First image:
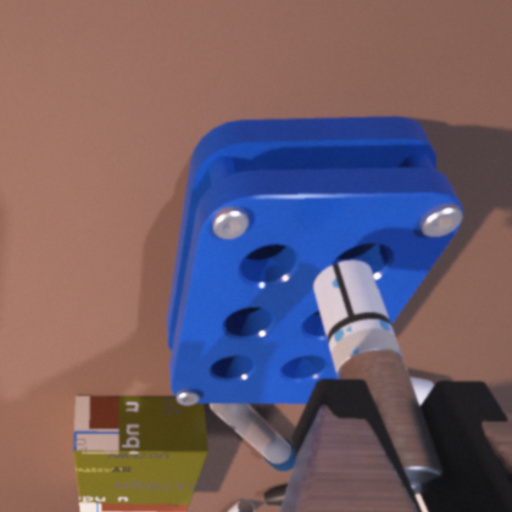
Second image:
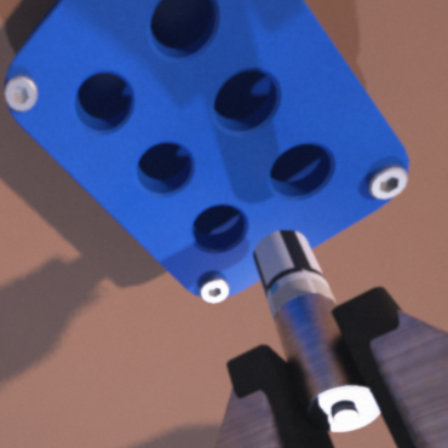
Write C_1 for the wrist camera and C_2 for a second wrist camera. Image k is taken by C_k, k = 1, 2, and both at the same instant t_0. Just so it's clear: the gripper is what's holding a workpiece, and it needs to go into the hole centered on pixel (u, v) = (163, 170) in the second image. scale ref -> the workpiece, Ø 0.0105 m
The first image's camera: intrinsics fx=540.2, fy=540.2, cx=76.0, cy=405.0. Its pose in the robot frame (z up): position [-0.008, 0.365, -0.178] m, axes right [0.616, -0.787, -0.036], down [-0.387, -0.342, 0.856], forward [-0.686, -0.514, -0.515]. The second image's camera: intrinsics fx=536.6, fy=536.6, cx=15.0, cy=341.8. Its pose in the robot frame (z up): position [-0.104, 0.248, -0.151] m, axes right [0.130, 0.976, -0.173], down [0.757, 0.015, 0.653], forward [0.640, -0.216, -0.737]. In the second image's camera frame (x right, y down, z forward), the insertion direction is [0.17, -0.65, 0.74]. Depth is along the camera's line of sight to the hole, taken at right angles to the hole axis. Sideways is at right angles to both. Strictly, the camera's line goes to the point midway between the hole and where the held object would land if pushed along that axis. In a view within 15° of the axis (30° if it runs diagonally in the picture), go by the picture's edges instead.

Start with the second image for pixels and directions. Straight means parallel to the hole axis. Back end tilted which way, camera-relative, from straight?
Away from the camera.
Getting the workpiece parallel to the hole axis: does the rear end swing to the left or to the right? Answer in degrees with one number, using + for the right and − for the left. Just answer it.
-1
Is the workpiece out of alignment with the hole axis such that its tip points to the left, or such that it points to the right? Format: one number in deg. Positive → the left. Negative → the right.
1
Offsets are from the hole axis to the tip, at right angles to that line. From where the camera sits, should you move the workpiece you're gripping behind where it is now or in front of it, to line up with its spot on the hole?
In front
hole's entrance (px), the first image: x=328, y=324
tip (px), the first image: x=341, y=279
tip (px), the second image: x=279, y=250
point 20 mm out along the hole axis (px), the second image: x=167, y=214
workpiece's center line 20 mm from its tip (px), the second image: x=303, y=310
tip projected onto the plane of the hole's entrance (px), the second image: x=270, y=226
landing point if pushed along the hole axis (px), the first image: x=330, y=241
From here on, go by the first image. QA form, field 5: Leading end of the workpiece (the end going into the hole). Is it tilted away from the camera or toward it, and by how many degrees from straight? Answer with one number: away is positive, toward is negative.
2°
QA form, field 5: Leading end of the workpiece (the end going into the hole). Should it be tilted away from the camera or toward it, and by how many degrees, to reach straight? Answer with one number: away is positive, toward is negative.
-2°
